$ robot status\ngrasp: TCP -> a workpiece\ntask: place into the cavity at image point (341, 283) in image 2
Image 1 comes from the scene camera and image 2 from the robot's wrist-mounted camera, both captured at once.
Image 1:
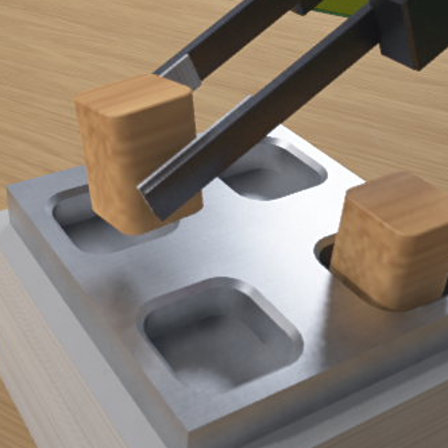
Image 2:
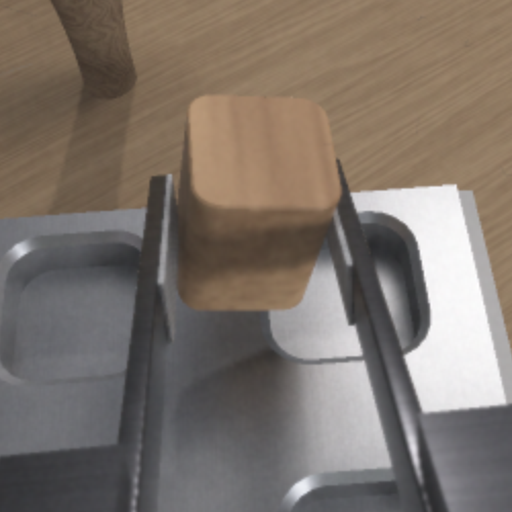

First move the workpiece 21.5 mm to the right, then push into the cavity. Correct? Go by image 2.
No. Swing the workpiece's upper end 11° to the left and 4° nearer to the camera, pivoting on its lower end. Then make that move, and guide it straight in.
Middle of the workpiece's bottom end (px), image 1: (147, 208)
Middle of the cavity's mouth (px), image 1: (111, 212)
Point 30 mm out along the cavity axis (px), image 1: (111, 126)
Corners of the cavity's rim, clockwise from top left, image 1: (43, 200), (132, 174), (183, 225), (87, 256)
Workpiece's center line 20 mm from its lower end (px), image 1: (138, 141)
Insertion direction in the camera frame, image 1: [0.00, 0.82, 0.57]
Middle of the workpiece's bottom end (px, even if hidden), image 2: (238, 257)
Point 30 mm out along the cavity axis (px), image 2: (348, 208)
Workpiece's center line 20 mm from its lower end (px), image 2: (252, 196)
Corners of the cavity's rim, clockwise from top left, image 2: (262, 226), (404, 215), (428, 346), (272, 358)
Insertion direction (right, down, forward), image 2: [0.03, 0.53, 0.85]
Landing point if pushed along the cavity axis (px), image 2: (242, 291)
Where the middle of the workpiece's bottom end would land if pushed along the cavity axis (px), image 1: (146, 250)

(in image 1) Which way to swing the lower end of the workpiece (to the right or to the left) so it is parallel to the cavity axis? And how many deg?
8° left

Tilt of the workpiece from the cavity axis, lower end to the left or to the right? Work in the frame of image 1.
Right
